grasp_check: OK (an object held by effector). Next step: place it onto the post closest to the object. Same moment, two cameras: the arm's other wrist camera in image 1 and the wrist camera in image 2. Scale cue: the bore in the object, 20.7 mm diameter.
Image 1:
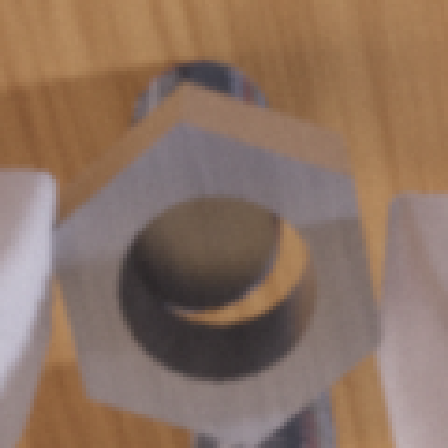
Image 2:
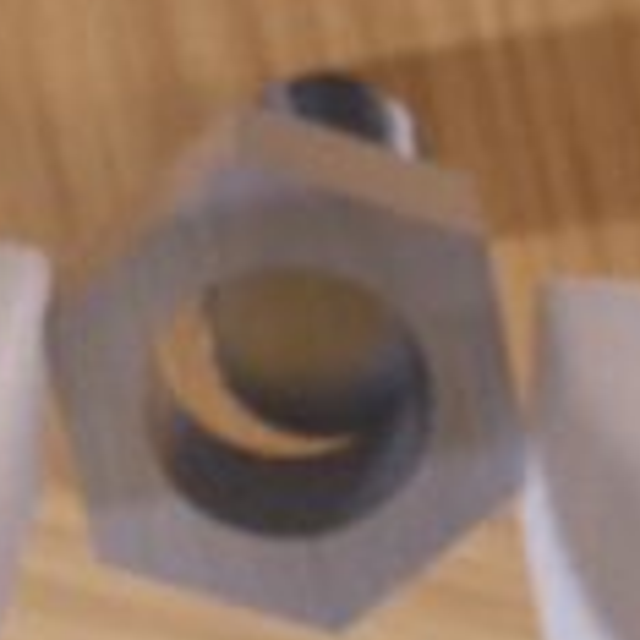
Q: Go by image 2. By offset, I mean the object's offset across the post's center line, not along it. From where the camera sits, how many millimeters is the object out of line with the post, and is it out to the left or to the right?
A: 3 mm, to the left
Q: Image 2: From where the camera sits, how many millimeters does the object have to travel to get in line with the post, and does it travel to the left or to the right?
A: 3 mm, to the right
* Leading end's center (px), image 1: [219, 237]
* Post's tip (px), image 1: [194, 236]
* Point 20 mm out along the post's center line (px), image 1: [190, 299]
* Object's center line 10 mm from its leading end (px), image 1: [218, 267]
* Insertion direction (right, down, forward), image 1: [-0.01, -0.34, 0.94]
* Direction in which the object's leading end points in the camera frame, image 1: [-0.01, -0.34, 0.94]
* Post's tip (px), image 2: [325, 329]
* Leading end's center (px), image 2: [290, 329]
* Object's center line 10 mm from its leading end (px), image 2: [288, 372]
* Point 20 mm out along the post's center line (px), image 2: [326, 421]
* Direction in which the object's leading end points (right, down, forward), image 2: [-0.01, -0.34, 0.94]
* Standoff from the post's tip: 0 mm
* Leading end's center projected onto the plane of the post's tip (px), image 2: [290, 328]
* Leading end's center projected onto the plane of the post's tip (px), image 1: [219, 237]
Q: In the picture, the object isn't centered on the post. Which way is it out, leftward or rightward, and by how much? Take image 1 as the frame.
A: Rightward, 3 mm
